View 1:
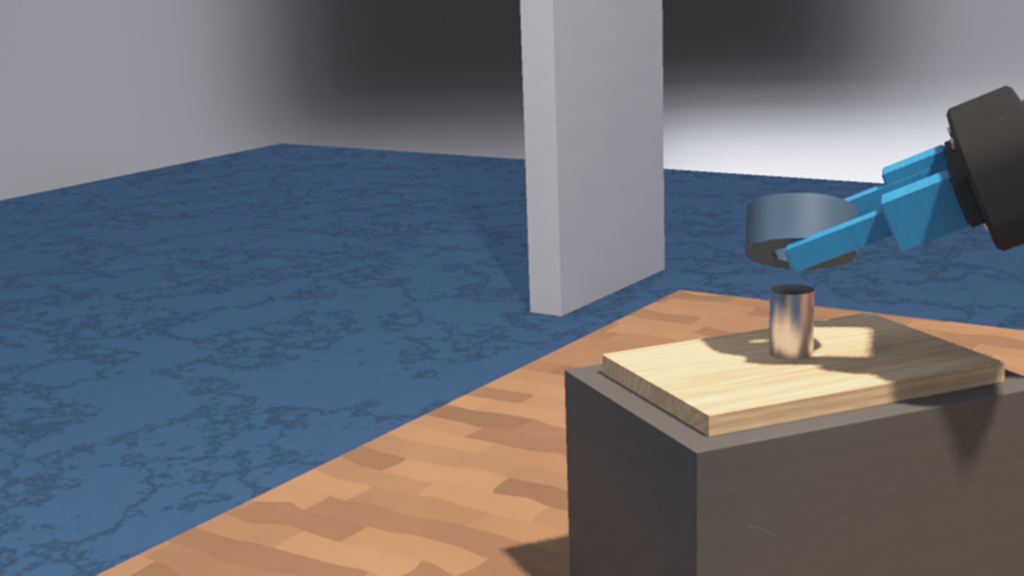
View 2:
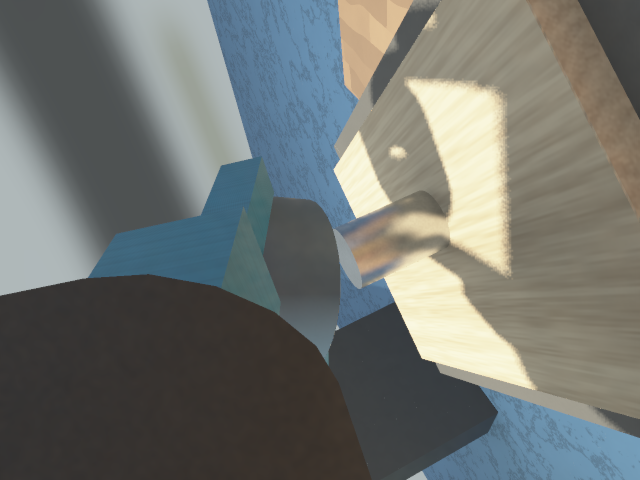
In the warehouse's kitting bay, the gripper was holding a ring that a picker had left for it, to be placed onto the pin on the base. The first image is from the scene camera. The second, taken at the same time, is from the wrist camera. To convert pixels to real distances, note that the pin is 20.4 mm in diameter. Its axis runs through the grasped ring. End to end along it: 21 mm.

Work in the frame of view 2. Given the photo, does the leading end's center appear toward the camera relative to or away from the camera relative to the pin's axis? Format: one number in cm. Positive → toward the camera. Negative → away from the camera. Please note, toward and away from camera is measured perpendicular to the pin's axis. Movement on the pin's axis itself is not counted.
0.30
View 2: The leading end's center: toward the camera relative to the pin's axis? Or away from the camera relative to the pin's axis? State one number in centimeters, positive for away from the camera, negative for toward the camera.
-0.30
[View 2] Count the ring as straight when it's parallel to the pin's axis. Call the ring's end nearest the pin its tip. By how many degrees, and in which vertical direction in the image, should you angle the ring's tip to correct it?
23° up
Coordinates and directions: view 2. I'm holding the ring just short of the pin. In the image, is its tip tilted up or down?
Down
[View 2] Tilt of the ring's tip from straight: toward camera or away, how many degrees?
Away, 18°
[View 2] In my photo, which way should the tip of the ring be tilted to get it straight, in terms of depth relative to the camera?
Toward the camera
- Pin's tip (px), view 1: (792, 289)
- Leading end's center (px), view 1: (799, 254)
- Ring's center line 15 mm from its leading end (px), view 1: (800, 223)
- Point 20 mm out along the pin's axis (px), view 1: (792, 247)
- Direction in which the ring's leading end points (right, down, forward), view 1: [-0.08, 0.97, -0.25]
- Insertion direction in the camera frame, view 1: [0.04, 0.97, 0.24]
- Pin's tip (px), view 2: (346, 258)
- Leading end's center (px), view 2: (301, 284)
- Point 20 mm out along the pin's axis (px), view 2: (287, 285)
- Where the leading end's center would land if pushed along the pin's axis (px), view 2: (350, 262)
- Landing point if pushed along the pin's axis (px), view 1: (799, 289)
